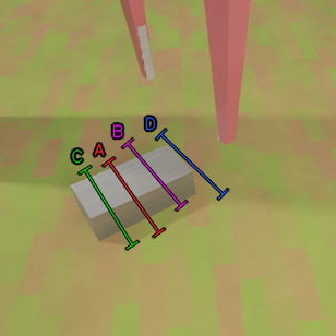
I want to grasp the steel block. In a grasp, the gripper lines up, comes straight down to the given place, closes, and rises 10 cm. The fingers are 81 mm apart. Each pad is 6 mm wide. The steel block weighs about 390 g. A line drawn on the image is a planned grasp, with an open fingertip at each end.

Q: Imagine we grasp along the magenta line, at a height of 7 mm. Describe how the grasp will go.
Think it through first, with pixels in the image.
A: Open fingertips: [127, 143] and [181, 205]
Way in: clear.
The fingers overlap it by 13 mm from their tips.
Width at the pads: 36 mm
Once gripped, the pads press on it about 10° from head-on.
Weight: about 390 g
Center of mass: [135, 190], 18 mm horizontally from the middle of where it's gripped
The pads can hold that.
Answer: It's held firmly, and lifts cleanly.
